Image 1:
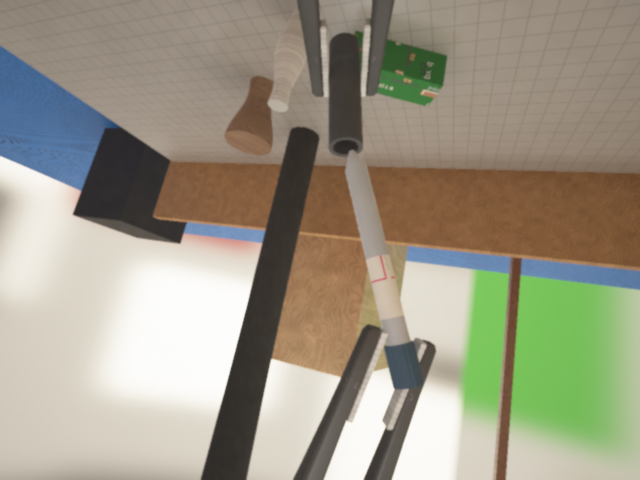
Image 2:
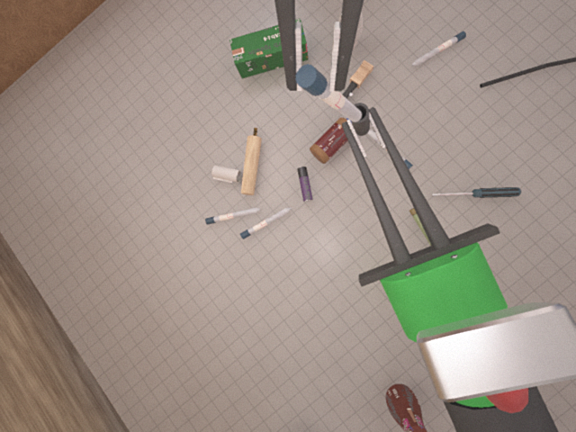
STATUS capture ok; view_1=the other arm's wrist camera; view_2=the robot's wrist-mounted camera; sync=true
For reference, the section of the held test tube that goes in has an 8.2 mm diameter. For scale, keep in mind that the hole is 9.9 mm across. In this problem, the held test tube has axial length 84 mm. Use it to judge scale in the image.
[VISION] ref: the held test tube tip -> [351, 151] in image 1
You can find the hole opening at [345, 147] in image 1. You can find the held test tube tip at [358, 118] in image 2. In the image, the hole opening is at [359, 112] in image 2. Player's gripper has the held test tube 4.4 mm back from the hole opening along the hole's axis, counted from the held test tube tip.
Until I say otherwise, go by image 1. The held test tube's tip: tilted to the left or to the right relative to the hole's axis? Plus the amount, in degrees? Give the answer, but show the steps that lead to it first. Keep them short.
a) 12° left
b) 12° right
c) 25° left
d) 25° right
Tip at [351, 151]
50 mm back along its center line: [383, 281]
If it were straight, that would be at [354, 281]
The difference has a component of 29.8 px to the right
At about 2.99 px/mm, that's 29.8 / 2.99 = 10.0 mm
Its tail end leans asin(10.0 / 50) = 12° that way, so its tip points to the left
Final answer: a
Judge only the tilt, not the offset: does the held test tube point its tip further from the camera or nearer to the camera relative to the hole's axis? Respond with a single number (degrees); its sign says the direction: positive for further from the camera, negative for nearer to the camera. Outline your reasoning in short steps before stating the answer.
If it were straight, the held test tube would be seen about 57° from end-on
It's seen about 64° from end-on
Its tail end leans 64 - 57 = 7° further from the camera, so its tip points nearer to the camera
Final answer: -7
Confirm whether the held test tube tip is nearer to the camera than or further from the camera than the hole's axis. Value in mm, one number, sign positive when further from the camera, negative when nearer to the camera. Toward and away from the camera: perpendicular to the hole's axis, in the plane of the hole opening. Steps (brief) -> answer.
Image 1: tip at [351, 151], hole at [345, 147]
Image 2: tip at [358, 118], hole at [359, 112]
Let g be the gap along the axis, d the offset away from image 1's camera, and s the offset to the right in image 1
s ≈ 2.3 mm
In image 1 it looks 1.4 mm out along the axis: 0.83 g + 0.56 d - 0.01 s = 1.4
In image 2 it looks -3.3 mm out along the axis: 0.24 g + 0.93 d - 0.28 s = -3.3
Solving: g = 4.4 mm, d = -4.0 mm
Final answer: -4.0
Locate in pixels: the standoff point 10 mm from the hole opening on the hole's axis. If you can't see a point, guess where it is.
[346, 170]
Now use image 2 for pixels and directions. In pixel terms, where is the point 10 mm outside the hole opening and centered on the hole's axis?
[358, 109]
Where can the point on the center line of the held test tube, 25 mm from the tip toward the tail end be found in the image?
[347, 109]
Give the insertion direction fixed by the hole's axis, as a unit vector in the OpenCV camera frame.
[0.26, -0.07, 0.96]
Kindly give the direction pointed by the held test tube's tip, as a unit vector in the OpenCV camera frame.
[0.47, -0.05, 0.88]
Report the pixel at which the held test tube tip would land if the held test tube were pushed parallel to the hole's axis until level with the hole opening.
[358, 119]
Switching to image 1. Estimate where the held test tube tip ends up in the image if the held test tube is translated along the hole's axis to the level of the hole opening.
[351, 141]
